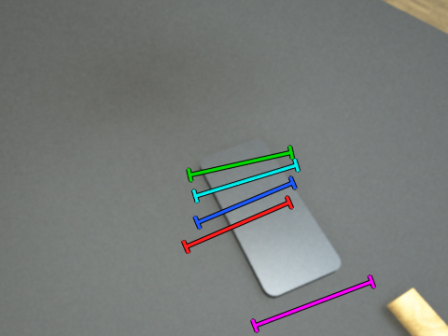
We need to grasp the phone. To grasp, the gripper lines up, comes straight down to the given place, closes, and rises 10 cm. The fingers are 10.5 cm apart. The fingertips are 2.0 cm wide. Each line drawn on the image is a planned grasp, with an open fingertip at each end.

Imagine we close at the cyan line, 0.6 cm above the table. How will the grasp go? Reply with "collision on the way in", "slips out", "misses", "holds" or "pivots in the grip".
holds
